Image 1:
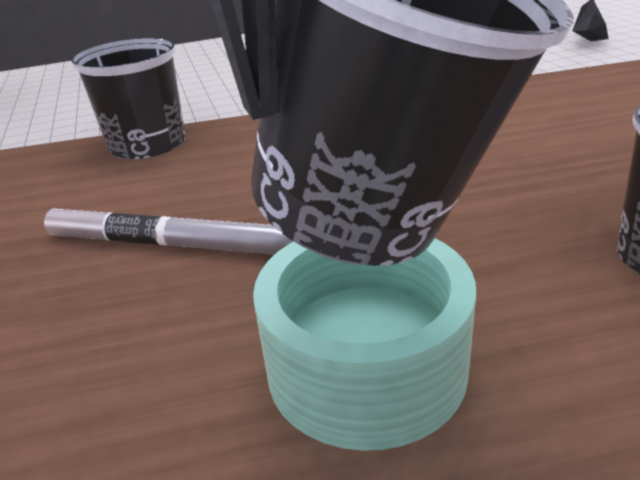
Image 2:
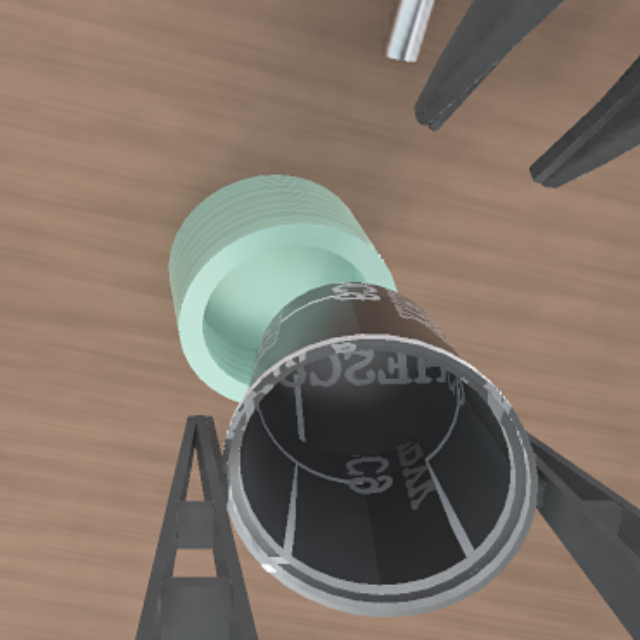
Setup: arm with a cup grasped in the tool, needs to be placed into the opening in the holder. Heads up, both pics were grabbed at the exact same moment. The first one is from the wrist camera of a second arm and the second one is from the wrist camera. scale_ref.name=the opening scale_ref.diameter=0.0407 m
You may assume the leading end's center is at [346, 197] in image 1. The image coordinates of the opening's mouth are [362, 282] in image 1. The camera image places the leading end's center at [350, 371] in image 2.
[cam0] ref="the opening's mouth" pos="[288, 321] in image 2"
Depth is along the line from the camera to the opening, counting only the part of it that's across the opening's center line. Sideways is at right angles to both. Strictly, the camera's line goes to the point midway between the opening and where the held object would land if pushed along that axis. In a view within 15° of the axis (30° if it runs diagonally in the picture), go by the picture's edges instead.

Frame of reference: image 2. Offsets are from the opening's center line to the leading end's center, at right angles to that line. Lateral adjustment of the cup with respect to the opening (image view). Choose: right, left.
Left

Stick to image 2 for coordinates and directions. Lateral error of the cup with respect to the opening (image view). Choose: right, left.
Right

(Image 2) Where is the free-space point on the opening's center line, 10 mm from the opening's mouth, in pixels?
[297, 346]

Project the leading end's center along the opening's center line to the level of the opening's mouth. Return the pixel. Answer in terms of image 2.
[316, 299]

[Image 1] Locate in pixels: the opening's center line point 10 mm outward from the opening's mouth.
[361, 247]

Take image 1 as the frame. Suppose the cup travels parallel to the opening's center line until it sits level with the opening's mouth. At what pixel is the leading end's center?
[352, 305]

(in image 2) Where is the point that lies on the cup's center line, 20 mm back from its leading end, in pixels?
[359, 413]

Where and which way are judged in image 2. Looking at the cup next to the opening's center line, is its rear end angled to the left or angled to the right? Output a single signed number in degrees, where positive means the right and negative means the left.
-6

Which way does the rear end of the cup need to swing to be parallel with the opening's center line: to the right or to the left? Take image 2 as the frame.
Right

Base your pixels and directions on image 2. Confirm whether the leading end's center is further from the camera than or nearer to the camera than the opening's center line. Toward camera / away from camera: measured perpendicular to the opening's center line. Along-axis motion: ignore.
Nearer

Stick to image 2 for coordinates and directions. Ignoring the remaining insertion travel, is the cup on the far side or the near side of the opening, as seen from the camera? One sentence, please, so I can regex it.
It is on the near side.

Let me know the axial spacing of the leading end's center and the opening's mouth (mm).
27.8

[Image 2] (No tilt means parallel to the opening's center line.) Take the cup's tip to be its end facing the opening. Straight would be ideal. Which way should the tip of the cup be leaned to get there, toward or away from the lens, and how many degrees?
Toward the lens, 19°

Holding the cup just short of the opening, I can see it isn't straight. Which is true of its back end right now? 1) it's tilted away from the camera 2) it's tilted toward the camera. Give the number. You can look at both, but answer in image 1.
2

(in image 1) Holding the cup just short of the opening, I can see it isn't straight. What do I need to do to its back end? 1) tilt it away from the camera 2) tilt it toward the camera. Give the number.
1
